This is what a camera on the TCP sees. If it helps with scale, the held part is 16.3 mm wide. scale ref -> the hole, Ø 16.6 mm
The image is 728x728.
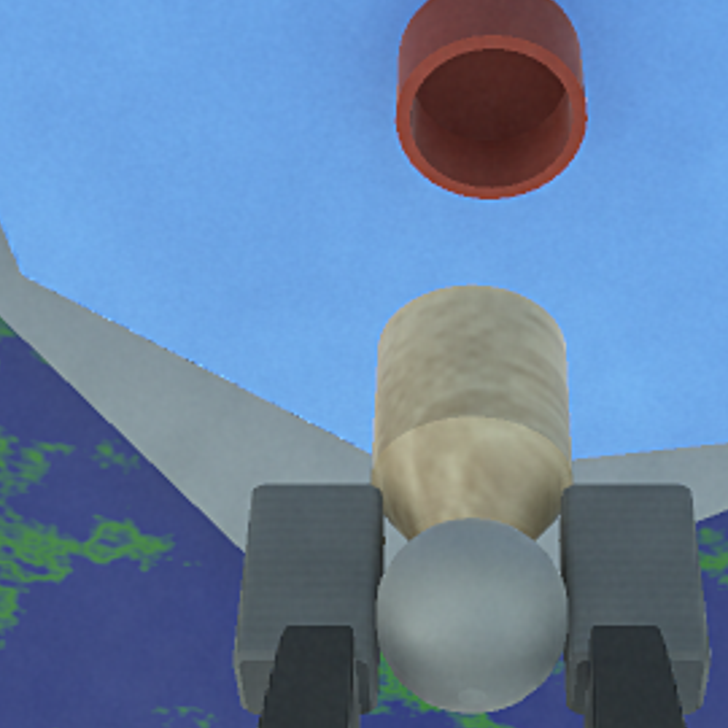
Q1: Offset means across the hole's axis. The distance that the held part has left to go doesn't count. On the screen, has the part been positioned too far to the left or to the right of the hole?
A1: It has been positioned too far to the left.
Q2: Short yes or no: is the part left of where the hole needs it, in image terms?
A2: Yes
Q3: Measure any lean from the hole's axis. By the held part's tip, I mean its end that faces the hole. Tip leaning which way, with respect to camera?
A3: Toward the camera.
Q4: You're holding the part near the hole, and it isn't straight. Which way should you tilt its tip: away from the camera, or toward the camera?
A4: away
